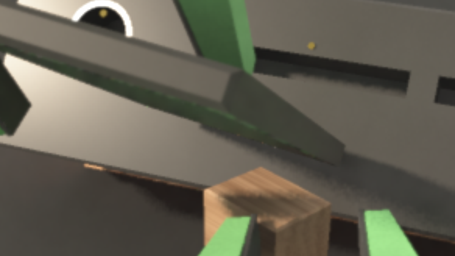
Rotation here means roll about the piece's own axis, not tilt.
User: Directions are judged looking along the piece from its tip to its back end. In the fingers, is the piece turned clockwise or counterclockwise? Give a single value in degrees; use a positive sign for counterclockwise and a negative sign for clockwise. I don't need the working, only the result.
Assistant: +25
